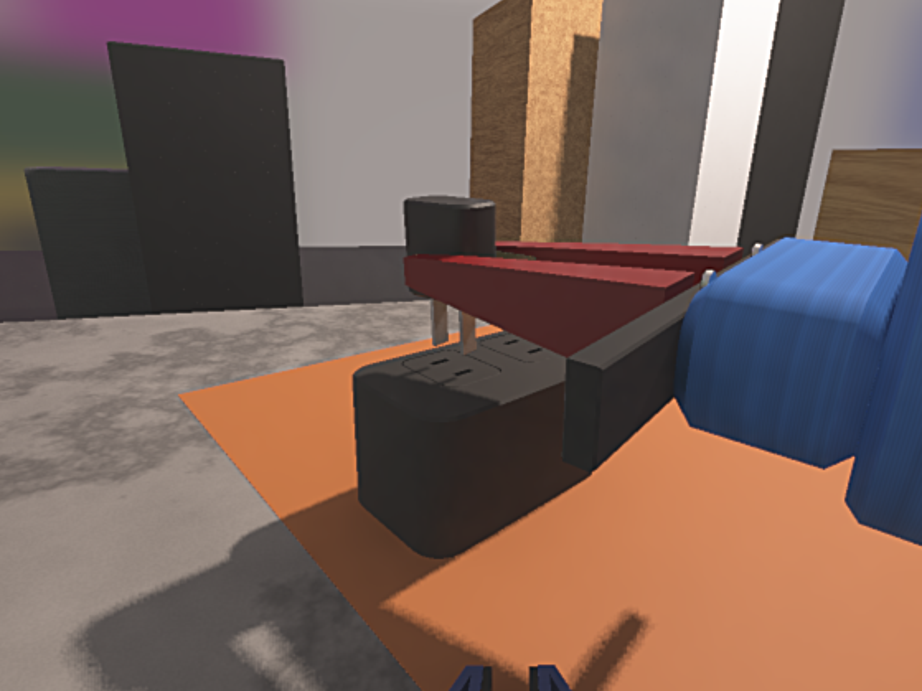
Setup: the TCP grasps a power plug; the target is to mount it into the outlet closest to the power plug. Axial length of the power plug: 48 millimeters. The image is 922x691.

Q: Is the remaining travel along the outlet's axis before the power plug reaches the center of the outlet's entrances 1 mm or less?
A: No

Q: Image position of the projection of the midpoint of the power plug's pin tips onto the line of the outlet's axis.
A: [451, 345]

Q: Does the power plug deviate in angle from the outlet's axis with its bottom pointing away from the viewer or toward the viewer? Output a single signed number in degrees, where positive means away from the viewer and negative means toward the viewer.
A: 2

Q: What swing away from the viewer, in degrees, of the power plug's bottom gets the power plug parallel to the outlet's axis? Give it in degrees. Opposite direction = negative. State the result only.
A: -2

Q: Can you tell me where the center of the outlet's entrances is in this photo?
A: [451, 367]

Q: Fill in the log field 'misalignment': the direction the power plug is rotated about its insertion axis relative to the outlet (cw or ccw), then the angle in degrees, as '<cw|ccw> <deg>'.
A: ccw 7

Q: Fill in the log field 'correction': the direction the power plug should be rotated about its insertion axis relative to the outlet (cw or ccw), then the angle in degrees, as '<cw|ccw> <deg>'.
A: cw 7

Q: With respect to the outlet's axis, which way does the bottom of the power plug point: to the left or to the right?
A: Right

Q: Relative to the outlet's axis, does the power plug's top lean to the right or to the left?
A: Left

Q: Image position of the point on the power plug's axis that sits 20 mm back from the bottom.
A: [451, 290]

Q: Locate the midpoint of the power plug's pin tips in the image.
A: [454, 348]

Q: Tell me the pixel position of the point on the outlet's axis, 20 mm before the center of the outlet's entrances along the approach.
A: [451, 310]

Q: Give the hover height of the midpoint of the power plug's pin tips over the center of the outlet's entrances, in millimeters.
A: 7.7

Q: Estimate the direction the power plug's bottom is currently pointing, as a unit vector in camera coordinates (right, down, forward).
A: [0.00, 0.93, 0.36]

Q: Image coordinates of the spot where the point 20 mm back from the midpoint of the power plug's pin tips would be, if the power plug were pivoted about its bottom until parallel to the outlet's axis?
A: [454, 289]
